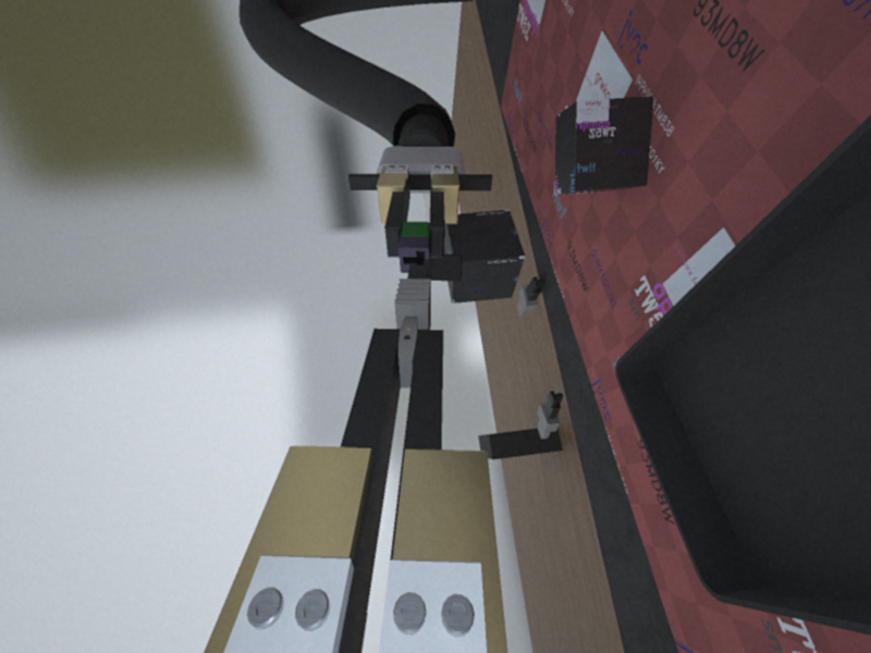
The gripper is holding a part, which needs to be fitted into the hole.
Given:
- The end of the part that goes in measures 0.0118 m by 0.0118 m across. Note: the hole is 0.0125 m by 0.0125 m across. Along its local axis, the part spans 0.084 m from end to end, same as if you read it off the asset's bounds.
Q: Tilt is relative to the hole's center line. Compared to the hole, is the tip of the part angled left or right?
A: Right.

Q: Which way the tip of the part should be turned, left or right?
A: It should be turned to the left.

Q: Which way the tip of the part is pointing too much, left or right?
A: It points too much to the right.

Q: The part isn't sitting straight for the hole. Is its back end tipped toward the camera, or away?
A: Toward

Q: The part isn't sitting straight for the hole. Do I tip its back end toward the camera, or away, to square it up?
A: Away

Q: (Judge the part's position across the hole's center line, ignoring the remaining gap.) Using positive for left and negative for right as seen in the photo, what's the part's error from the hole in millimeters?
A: -4.1 mm

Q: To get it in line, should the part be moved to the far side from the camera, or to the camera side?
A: To the far side from the camera, 7.3 mm.
